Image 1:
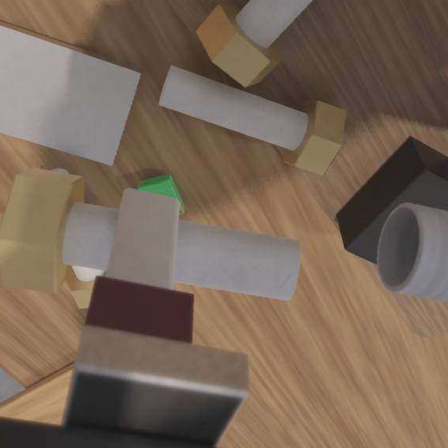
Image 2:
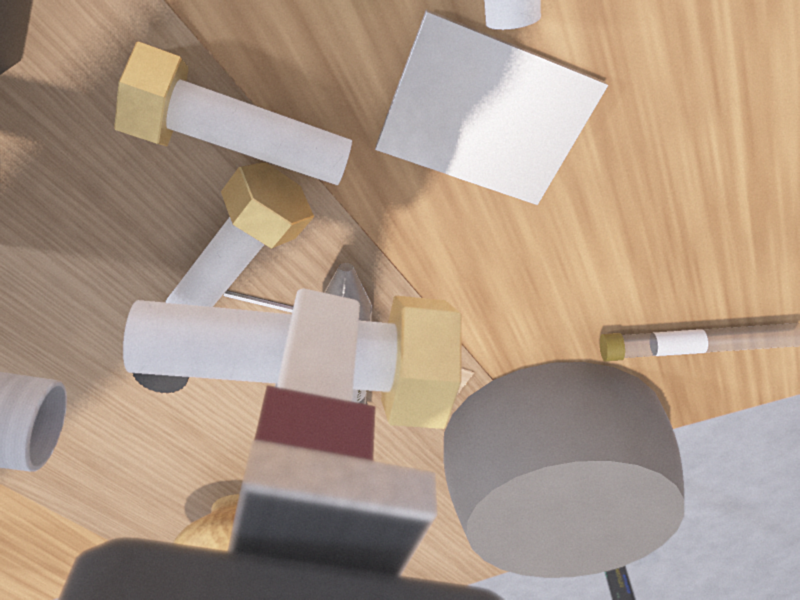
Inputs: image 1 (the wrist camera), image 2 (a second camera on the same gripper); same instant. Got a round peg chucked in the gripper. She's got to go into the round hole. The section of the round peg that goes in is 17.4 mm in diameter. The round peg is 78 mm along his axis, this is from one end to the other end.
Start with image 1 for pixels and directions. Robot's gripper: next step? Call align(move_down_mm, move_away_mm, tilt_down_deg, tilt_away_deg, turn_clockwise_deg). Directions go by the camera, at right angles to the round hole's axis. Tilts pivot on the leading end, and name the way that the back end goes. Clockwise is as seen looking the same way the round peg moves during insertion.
align(-11.2, -24.7, -1, -5, 0)
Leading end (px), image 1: (292, 270)
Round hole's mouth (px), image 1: (397, 246)
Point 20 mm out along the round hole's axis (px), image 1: (320, 231)
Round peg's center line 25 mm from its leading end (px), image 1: (205, 255)
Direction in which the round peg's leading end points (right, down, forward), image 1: [0.98, 0.17, 0.06]
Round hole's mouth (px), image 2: (48, 425)
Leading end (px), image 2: (134, 336)
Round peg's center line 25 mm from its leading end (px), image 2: (240, 344)
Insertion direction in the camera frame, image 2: [-0.97, -0.18, -0.16]
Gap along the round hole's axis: 17.7 mm
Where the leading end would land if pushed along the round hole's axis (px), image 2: (56, 323)
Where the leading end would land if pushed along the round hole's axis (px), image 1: (350, 280)
